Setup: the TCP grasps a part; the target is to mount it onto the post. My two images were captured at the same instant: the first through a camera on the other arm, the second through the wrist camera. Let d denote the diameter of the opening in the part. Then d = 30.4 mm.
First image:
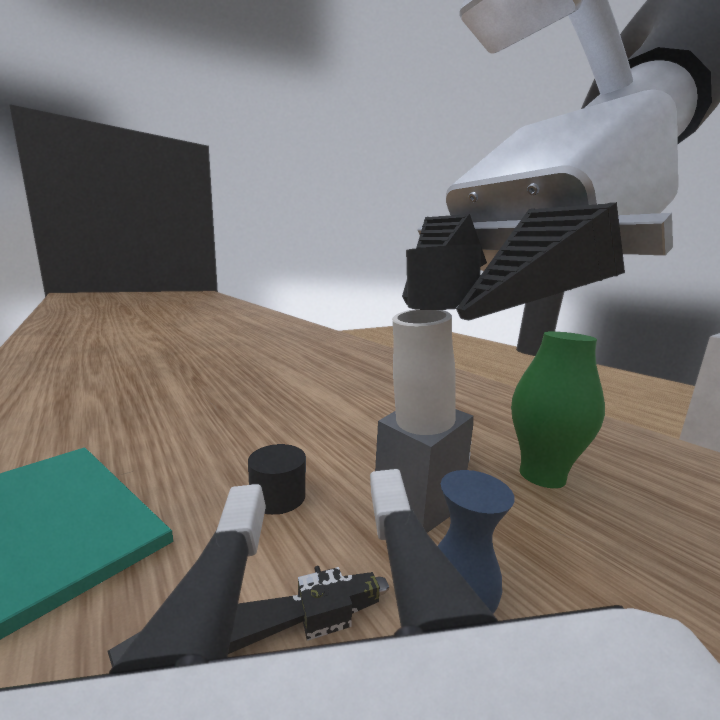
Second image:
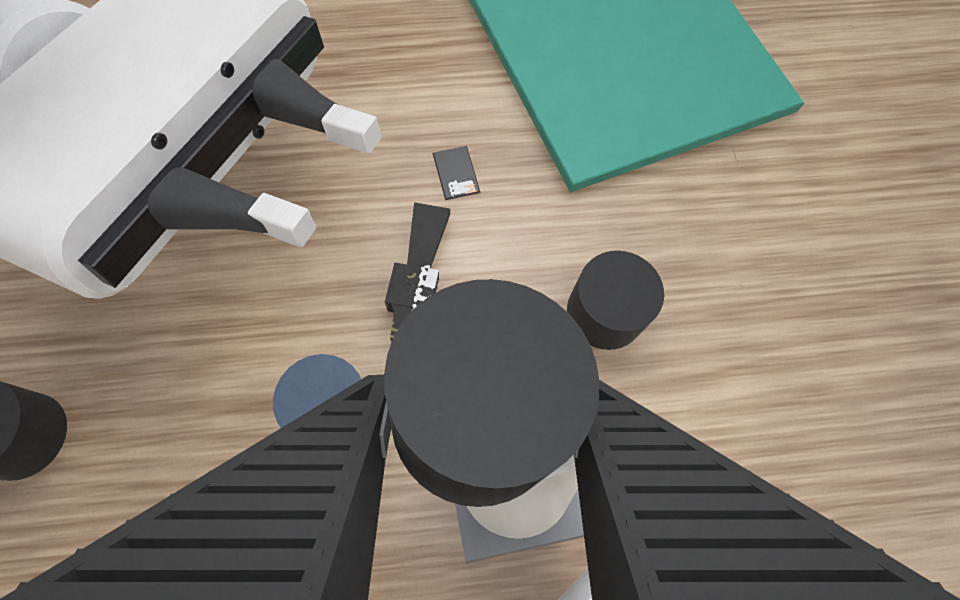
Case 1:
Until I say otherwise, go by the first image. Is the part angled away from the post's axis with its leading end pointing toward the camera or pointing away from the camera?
toward
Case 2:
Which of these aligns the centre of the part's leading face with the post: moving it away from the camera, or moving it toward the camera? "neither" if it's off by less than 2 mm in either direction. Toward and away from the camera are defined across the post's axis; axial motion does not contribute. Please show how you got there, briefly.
The first image: leading end at [442, 305], post at [421, 316]
The second image: leading end at [477, 416], post at [529, 406]
Let g be the gap along the axis, d the offset away from the first image's camera, and s the offset to the right in the first image
s ≈ 10.2 mm
In the first image it looks 4.3 mm out along the axis: 0.96 g + 0.28 d - 0.01 s = 4.3
In the second image it looks -9.4 mm across the axis (right is positive): 0.89 d - 0.46 s = -9.4
Solving: g = 6.1 mm, d = -5.3 mm
=> away
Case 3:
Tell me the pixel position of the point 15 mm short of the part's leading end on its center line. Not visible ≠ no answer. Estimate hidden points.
[442, 272]
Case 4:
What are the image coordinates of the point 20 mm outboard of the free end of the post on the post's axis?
[420, 275]
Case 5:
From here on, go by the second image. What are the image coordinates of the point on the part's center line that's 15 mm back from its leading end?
[485, 395]
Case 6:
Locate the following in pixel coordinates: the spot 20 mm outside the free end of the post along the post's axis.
[537, 365]
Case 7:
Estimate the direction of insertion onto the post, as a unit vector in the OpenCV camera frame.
[0.01, 0.51, 0.86]
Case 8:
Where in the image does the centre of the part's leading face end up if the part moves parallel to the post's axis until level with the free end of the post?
[477, 427]
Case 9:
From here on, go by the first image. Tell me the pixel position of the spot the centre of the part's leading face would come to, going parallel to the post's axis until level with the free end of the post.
[443, 318]
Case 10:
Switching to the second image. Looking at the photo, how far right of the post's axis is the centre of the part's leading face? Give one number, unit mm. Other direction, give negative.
-10.1
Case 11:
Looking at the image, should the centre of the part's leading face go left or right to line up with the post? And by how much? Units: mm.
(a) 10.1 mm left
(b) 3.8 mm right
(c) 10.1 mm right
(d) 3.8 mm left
c
